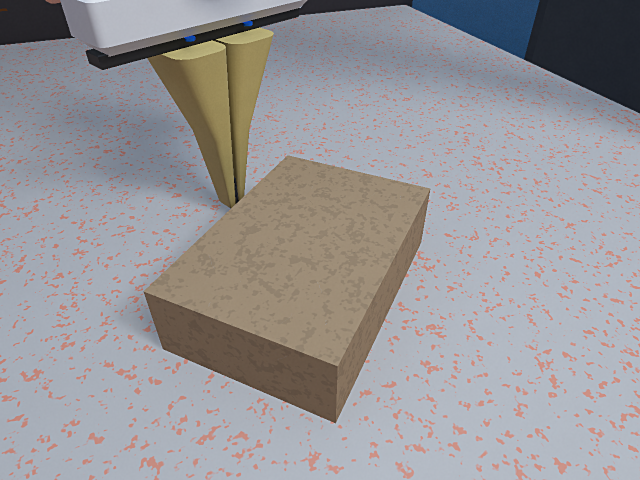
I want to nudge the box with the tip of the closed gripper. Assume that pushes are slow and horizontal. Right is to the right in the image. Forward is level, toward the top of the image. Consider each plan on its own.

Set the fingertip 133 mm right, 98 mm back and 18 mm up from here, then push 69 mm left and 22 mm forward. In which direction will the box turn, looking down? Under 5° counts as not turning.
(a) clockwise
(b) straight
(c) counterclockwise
b

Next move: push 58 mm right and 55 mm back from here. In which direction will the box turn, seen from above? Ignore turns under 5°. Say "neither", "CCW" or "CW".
CW

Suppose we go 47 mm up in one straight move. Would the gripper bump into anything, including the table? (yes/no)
no
